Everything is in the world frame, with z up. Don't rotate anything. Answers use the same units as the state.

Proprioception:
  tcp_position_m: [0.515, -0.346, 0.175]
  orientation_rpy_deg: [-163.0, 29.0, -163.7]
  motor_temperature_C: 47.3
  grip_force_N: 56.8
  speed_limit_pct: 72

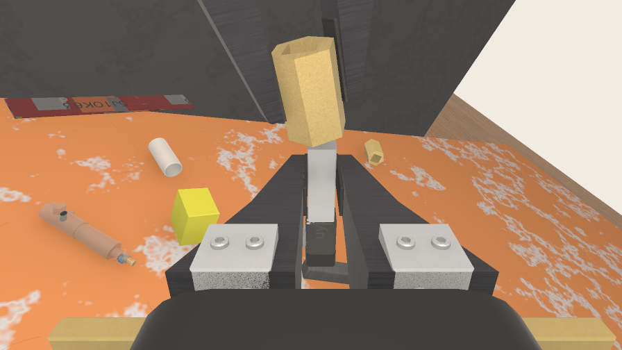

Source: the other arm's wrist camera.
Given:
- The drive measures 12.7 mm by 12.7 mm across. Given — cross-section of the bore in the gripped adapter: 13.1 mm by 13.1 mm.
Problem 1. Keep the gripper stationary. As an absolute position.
[0.515, -0.346, 0.175]
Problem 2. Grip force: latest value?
56.8 N
